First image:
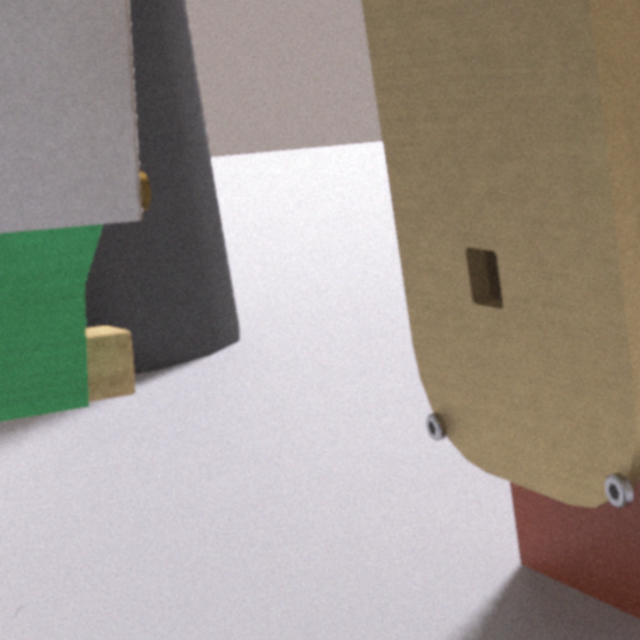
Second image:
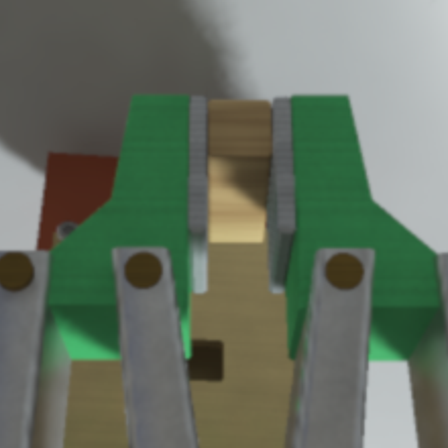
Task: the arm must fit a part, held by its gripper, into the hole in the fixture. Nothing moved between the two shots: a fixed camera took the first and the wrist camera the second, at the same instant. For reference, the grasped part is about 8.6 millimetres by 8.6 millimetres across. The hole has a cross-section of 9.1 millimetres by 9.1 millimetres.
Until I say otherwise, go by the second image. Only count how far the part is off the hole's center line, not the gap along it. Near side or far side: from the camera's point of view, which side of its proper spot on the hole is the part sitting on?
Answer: Near side
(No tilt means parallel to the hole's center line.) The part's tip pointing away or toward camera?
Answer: away
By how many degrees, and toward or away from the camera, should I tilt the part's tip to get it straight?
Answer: 7 degrees, toward the camera.
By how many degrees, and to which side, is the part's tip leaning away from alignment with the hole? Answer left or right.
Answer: 4 degrees, right
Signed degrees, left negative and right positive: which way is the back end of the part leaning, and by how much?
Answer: -4°
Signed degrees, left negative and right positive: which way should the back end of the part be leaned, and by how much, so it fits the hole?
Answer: +4°
